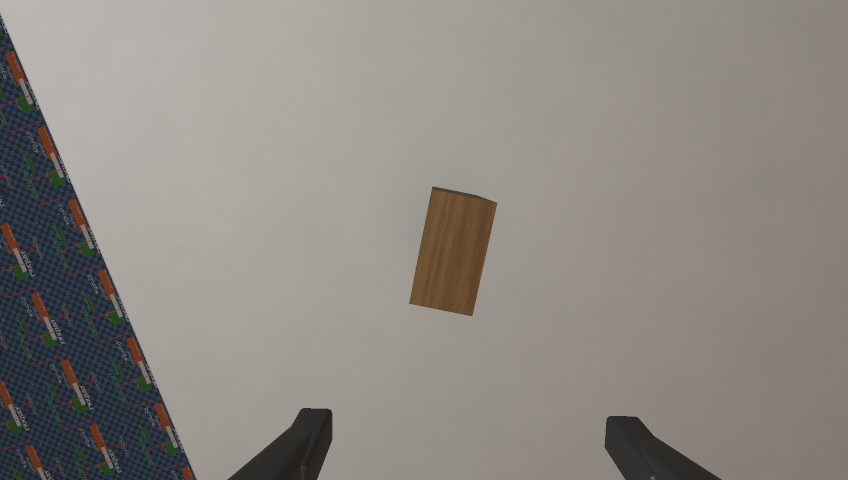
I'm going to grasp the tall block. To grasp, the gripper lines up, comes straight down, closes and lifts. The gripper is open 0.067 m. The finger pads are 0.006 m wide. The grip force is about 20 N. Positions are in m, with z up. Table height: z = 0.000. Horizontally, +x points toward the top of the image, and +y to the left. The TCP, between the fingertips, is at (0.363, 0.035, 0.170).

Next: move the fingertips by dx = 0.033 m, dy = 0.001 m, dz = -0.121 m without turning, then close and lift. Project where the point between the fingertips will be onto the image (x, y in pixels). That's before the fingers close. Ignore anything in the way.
(449, 238)

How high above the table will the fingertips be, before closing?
0.049 m

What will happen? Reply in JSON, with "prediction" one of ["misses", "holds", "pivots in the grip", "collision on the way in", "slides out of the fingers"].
{"prediction": "holds"}

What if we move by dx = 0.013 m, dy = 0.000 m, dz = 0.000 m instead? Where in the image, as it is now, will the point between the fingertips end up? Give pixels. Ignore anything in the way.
(468, 377)

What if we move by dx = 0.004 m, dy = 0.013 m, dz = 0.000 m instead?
(415, 412)

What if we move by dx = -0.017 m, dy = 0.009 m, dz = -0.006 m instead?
(429, 479)

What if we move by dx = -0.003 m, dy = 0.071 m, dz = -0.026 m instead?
(225, 392)

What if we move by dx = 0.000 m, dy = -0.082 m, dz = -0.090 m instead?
(646, 323)
